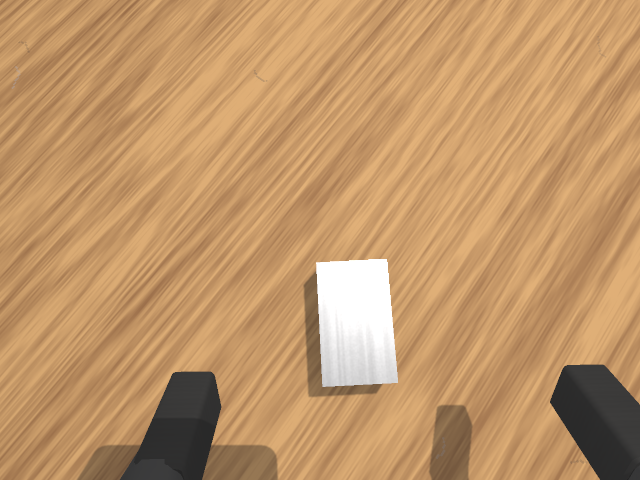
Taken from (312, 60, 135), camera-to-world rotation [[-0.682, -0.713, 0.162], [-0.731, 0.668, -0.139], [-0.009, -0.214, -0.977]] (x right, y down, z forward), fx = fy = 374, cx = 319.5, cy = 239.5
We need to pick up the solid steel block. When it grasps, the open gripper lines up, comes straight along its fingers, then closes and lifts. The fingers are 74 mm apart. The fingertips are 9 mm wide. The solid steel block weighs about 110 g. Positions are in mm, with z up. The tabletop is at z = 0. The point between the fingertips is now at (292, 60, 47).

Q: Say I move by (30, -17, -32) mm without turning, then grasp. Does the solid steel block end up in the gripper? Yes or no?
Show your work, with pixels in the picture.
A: Open fingertips: (227, 261) and (456, 257)
Their height above the table: 15 mm
Way in: clear.
The fingers overlap it by 6 mm from their tips.
Width at the pads: 22 mm
Once gripped, the pads press on it head-on.
Weight: about 110 g
Center of mass: (353, 320)
The pads can hold that.
Answer: Yes

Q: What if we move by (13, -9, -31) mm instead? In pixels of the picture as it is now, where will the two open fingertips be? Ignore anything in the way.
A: (239, 318) and (478, 314)

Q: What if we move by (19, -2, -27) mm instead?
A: (207, 319) and (453, 314)

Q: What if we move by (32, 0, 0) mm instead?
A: (131, 283) and (447, 277)
